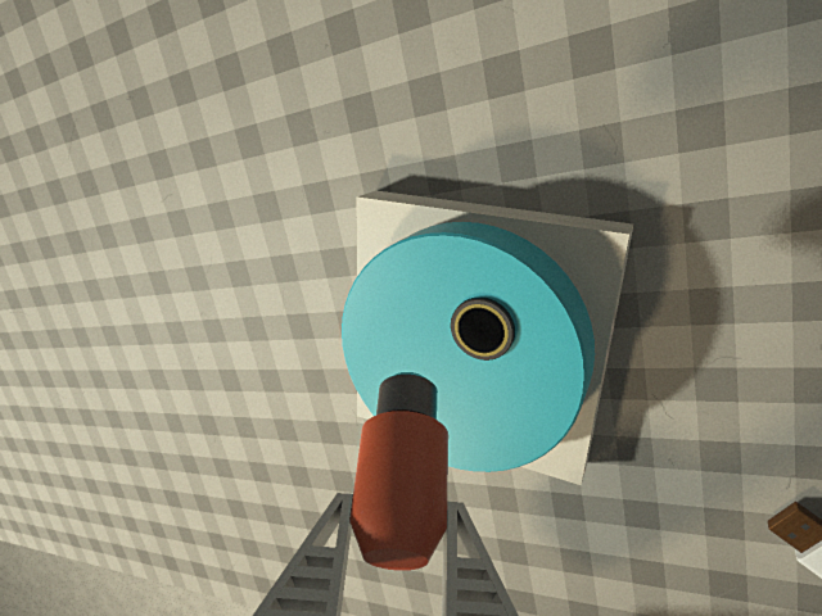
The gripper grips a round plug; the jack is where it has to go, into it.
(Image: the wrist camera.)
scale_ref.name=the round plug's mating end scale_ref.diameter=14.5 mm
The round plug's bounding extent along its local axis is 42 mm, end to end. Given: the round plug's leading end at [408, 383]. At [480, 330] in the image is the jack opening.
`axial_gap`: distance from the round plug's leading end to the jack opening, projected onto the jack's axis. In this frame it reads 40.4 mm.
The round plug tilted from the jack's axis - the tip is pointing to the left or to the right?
Left
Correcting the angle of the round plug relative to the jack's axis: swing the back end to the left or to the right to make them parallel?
Left
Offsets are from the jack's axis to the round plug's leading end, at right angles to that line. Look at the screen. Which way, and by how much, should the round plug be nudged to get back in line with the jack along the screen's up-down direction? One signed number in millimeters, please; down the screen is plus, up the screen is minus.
+1 mm
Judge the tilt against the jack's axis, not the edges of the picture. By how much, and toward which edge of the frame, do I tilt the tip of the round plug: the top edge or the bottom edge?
27° toward the bottom edge
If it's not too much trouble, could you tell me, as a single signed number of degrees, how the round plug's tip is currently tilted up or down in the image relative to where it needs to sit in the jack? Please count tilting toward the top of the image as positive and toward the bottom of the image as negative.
+27°
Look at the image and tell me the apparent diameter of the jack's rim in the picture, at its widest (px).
50 px
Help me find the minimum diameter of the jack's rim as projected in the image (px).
43 px
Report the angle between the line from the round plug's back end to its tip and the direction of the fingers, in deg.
0 deg
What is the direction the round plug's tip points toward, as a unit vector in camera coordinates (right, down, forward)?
[0.06, -0.75, 0.66]
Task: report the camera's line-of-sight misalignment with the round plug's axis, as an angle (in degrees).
56 deg
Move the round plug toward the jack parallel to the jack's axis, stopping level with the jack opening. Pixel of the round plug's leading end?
[464, 325]
